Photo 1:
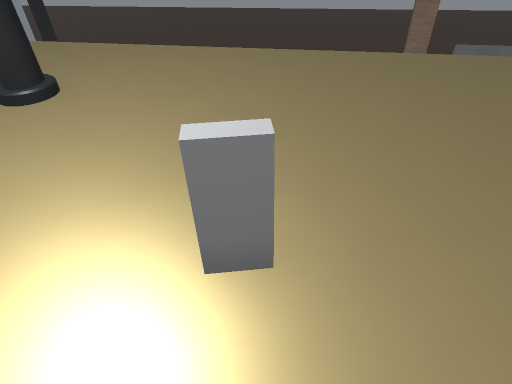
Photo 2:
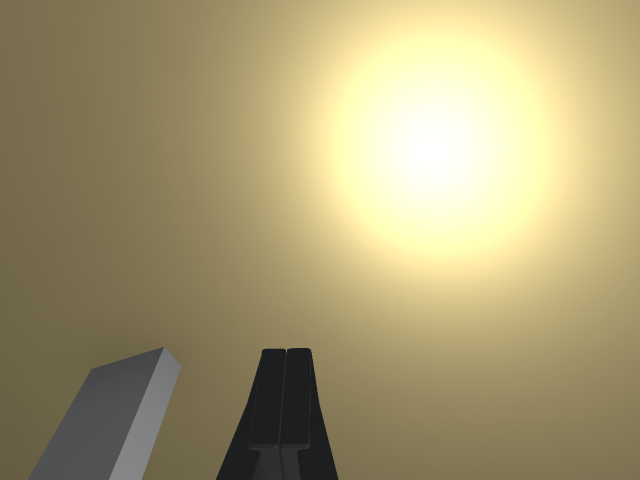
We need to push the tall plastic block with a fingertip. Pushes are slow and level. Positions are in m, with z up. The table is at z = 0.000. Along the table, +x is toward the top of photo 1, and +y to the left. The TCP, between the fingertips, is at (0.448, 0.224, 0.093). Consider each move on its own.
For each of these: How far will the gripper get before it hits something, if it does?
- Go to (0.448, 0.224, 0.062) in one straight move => All the way
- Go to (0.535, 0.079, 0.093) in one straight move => About 0.109 m
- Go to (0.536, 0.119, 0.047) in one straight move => About 0.116 m
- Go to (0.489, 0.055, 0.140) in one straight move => All the way
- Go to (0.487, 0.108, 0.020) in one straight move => All the way
